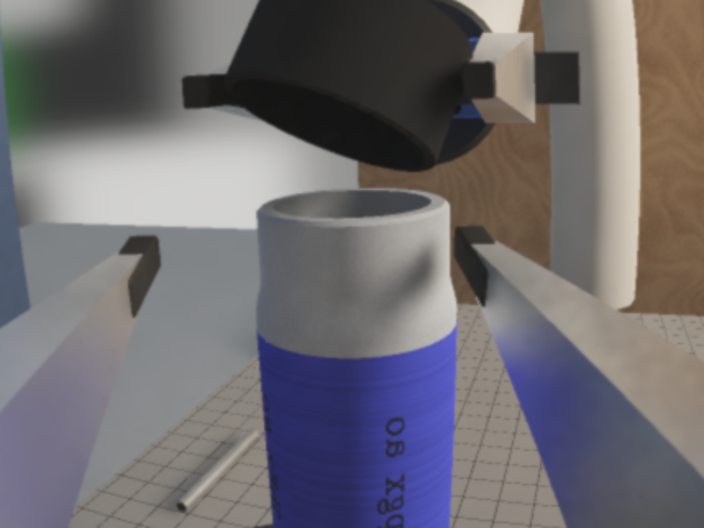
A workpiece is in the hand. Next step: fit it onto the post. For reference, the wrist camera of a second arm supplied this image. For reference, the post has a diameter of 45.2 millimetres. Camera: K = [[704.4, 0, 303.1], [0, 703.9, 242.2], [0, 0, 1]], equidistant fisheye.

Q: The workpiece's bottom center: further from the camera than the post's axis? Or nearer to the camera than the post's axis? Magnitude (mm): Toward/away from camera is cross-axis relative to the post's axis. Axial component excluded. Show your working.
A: Bottom at (327, 126), post at (352, 202)
Gap along the axis ≈ 18.3 mm
Pushed straight on, it lands at (331, 205)
Its miss has a component of 2.3 px nearer to the camera
Scale that way ≈ 0.76 px/mm
Offset = 2.3 / 0.76 = 3.0 mm
Final answer: 3.0 mm nearer

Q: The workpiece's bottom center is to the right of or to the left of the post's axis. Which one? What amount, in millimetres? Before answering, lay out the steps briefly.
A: Bottom at (327, 126), post at (352, 202)
Gap along the axis ≈ 18.3 mm
Pushed straight on, it lands at (331, 205)
Its miss has a component of 21.1 px to the left
Scale that way ≈ 4.31 px/mm
Offset = 21.1 / 4.31 = 4.9 mm
Final answer: 4.9 mm left

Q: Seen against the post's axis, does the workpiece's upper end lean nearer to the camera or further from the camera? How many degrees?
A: 19 degrees further
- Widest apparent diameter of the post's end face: 184 px
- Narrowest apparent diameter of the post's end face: 33 px
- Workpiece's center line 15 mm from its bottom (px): (351, 68)
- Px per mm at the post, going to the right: 4.3
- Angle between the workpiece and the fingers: 67 degrees
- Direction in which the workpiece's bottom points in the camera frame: [-0.37, 0.93, -0.08]
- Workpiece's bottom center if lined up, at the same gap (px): (349, 124)
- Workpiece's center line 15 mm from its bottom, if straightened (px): (324, 60)
